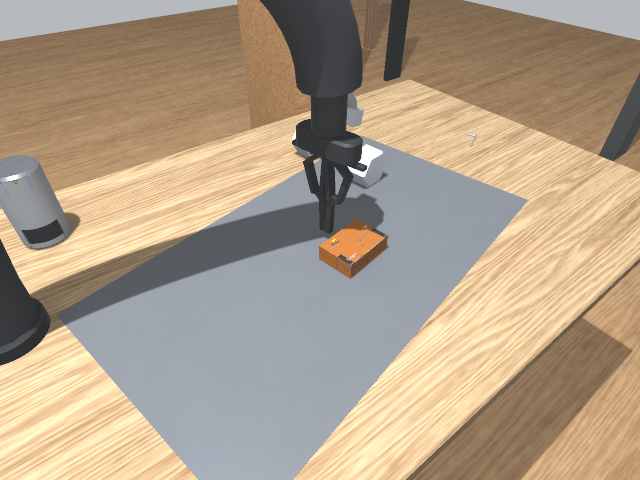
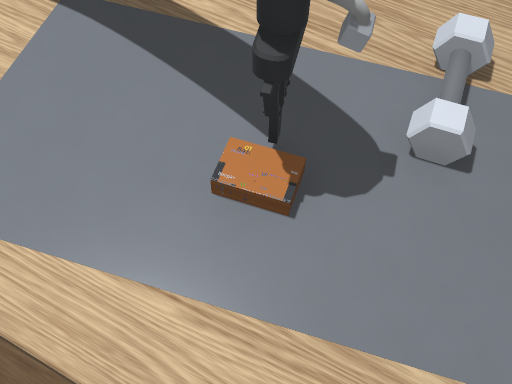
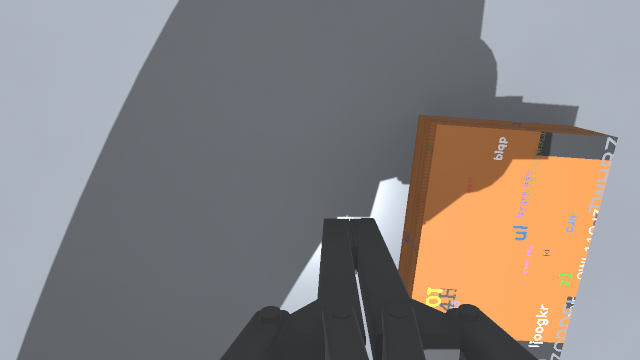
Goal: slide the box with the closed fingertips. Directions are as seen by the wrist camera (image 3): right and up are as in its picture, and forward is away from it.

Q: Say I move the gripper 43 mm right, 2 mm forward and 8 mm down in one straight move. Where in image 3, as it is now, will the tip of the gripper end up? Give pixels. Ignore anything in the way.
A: (465, 251)

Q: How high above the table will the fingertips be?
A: 16 mm

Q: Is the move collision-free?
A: No
